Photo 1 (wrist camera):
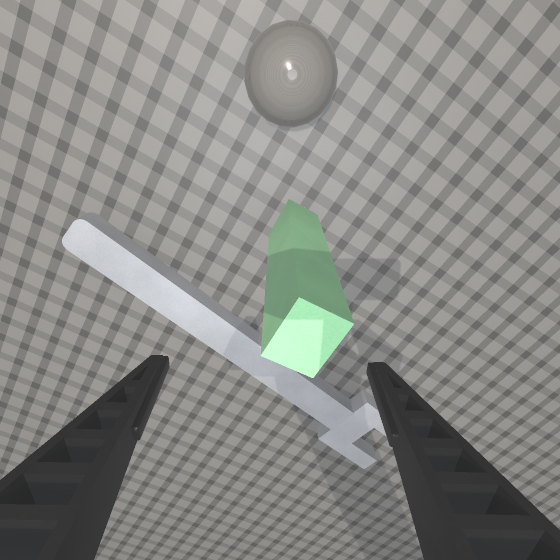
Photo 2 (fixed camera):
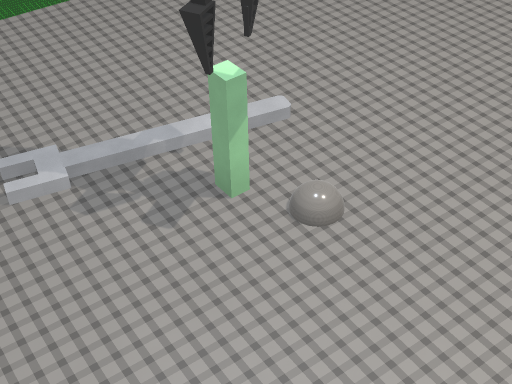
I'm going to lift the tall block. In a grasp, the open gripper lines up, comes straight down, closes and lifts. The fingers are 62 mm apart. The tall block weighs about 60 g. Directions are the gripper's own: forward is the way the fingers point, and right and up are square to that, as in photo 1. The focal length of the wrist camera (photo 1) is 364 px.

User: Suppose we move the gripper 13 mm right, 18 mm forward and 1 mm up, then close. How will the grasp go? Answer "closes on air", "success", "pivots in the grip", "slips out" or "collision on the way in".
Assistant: success

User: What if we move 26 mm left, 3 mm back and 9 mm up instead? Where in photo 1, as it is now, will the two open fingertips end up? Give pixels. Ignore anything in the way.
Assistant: (73, 342) and (285, 349)

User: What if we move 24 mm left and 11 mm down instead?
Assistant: (97, 385) and (288, 391)
